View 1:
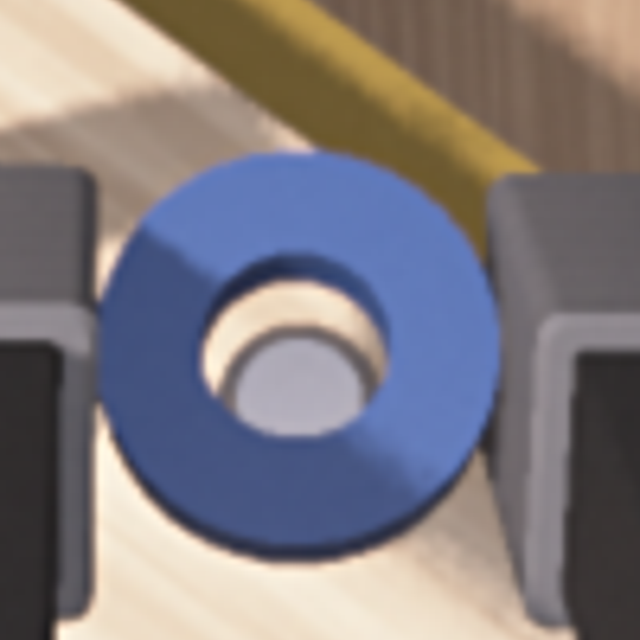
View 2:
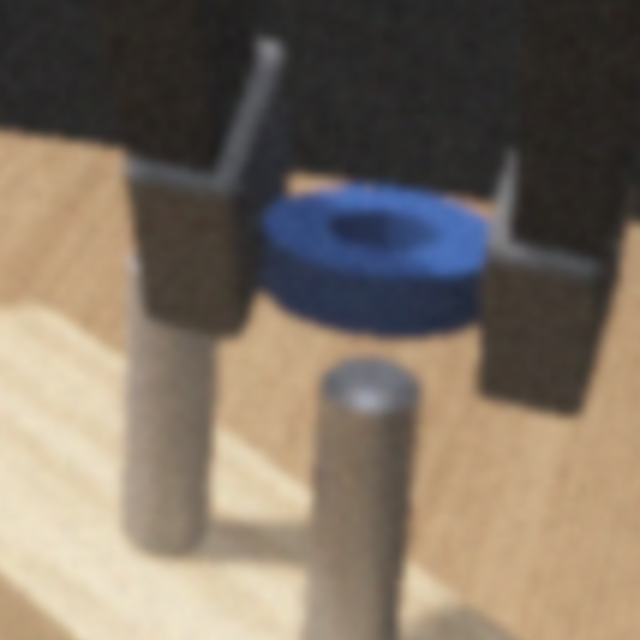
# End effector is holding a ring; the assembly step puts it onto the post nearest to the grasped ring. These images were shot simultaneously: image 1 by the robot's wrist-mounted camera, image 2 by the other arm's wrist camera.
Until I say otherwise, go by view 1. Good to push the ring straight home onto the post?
No. Tilt the ring's rear end 4° down in the image, pivoting on its bottom. Then guide it straight on.
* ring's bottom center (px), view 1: (295, 372)
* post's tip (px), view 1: (299, 400)
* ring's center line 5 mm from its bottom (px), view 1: (296, 346)
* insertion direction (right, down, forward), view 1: [0.03, 0.29, 0.96]
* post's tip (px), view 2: (371, 373)
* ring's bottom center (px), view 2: (376, 293)
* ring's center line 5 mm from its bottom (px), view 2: (382, 236)
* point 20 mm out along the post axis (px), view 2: (390, 151)
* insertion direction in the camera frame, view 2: [-0.04, 0.87, 0.49]
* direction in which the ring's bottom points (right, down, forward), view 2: [-0.07, 0.90, 0.43]
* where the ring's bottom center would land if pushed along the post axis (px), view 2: (369, 372)
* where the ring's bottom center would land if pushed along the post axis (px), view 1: (295, 399)
